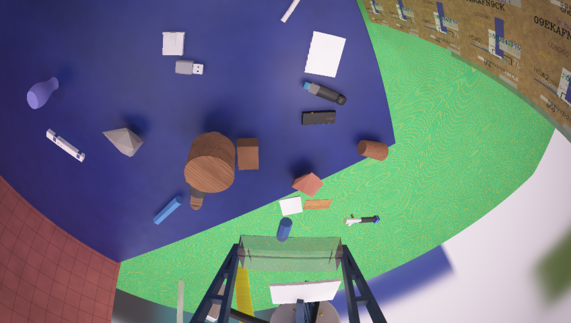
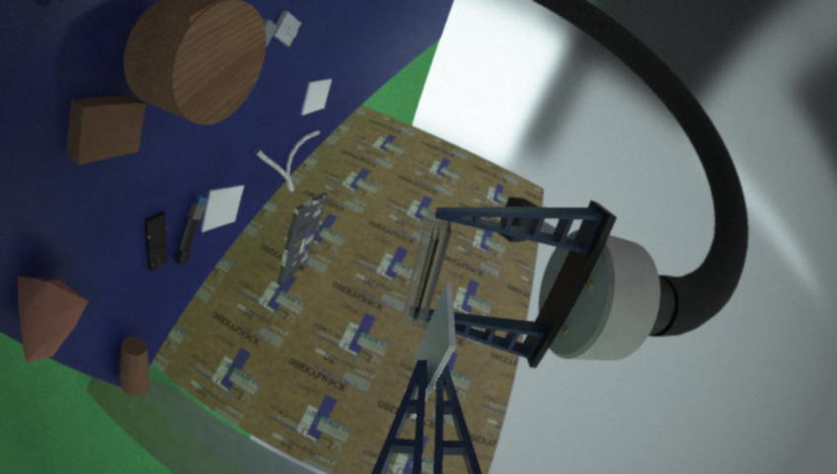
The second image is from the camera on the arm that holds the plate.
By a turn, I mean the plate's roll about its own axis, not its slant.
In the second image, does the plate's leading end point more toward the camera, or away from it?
away
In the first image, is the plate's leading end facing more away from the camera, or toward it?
toward
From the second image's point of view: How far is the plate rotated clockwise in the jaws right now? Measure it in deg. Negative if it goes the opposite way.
+16.8
